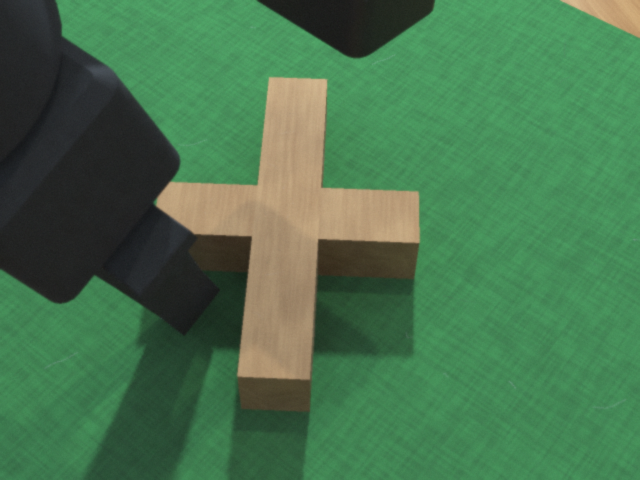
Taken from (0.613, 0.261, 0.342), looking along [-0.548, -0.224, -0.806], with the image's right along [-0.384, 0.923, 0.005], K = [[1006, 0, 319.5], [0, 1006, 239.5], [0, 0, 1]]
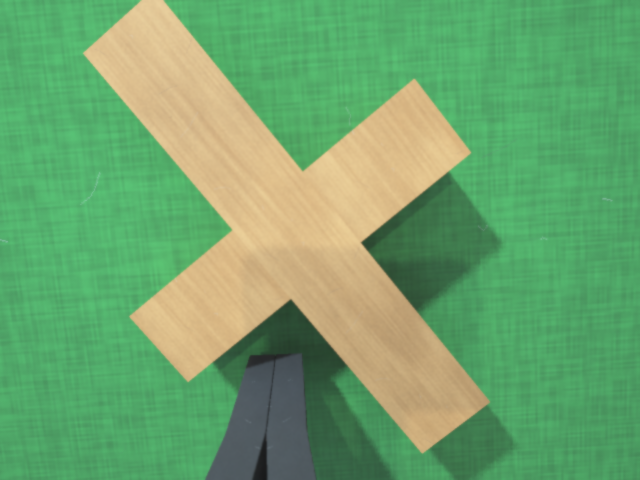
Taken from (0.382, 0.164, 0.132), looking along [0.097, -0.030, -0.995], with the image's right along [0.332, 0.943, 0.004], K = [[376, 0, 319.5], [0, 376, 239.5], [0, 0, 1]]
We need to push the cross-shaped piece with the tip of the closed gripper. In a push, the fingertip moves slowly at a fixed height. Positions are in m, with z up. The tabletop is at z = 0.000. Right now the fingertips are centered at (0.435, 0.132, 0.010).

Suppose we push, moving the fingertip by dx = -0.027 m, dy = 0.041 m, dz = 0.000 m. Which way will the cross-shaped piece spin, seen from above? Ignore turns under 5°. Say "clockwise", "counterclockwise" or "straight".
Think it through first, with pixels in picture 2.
The push goes from (278, 379) to (367, 266).
In picture 2, it goes mostly up.
The center of mass is at (299, 232).
The push's line passes right of the center of mass.
Pushing up, right of the center of mass, turns it counterclockwise.
Answer: counterclockwise
